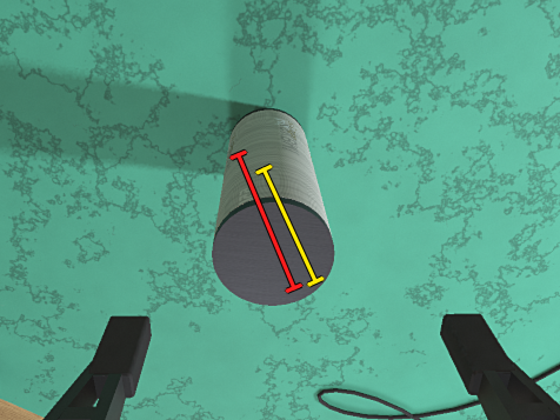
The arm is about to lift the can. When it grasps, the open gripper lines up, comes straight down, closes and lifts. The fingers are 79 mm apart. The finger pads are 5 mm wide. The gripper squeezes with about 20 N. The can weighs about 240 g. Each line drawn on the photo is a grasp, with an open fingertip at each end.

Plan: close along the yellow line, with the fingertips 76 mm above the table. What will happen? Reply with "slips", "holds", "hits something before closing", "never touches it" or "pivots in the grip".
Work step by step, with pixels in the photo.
Open fingertips: (263, 169) and (315, 281)
Way in: a finger hits the can at (249, 208).
Answer: hits something before closing
